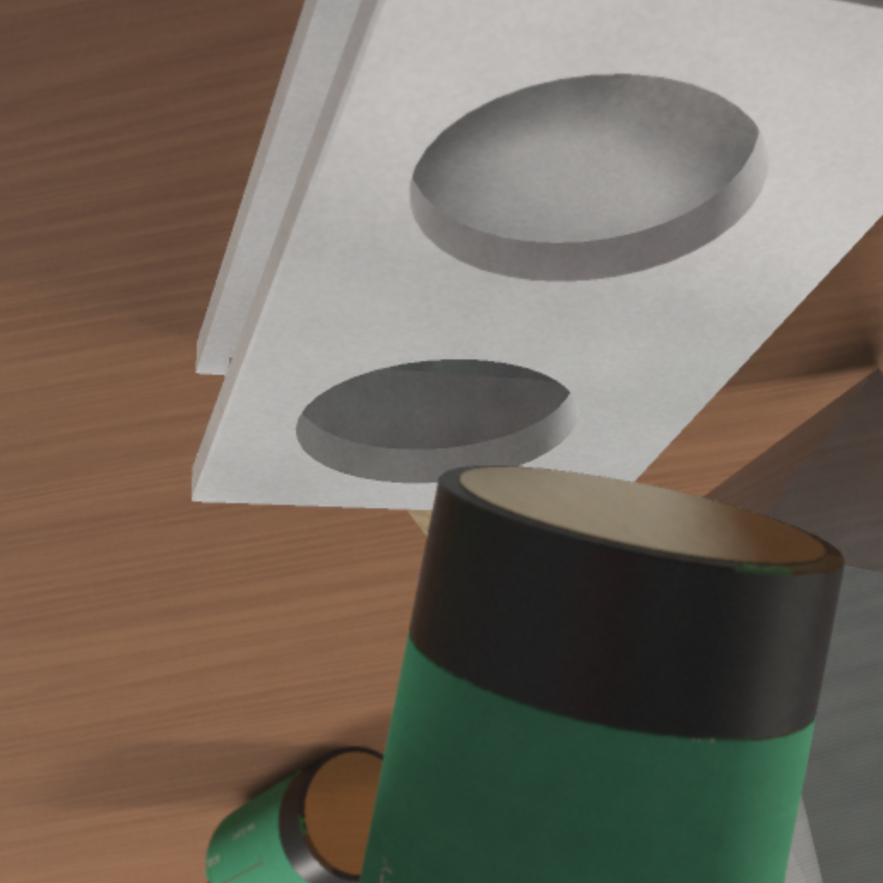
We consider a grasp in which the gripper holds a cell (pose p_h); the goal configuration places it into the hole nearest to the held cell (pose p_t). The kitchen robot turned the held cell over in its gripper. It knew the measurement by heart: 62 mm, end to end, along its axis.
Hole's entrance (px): [590, 188]
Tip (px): [641, 510]
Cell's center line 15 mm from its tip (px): [606, 695]
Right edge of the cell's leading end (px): [843, 550]
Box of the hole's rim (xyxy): [410, 74, 768, 281]
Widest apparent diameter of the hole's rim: 361 px
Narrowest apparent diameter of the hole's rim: 203 px
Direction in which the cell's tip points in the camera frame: [0.19, -0.98, 0.02]
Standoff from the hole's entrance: 33 mm
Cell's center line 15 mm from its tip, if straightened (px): [667, 699]
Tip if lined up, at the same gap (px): [635, 519]
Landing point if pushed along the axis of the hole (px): [595, 177]
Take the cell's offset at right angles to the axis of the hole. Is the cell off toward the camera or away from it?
toward
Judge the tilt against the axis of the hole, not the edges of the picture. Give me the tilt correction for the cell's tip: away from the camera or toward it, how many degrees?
Away from the camera, 31°
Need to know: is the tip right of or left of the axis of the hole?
Right
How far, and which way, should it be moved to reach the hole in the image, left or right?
1 mm left
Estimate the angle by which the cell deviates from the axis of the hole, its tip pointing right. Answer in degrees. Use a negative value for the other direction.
19
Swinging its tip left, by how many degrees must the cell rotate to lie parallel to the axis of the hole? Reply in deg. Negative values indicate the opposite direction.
19
